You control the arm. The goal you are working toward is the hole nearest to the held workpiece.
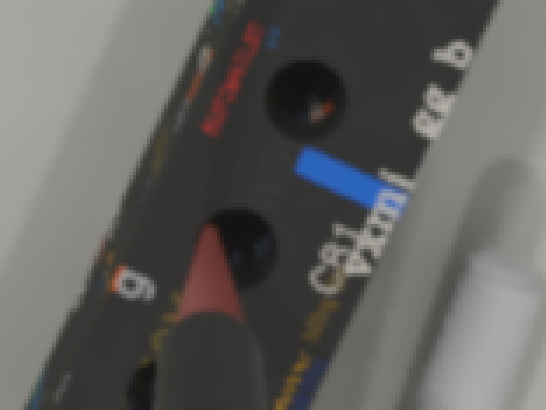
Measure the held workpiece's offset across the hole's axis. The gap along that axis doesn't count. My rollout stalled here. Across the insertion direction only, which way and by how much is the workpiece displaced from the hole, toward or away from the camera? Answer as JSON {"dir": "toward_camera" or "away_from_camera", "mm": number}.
{"dir": "toward_camera", "mm": 2.4}
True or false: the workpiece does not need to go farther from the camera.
False
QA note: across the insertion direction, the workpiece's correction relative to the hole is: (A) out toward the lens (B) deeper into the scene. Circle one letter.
B
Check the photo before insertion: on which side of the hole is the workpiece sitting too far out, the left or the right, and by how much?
The left, 3.6 mm
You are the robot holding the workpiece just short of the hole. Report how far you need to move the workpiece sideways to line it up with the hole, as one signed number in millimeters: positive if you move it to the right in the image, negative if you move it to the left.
+3.6 mm
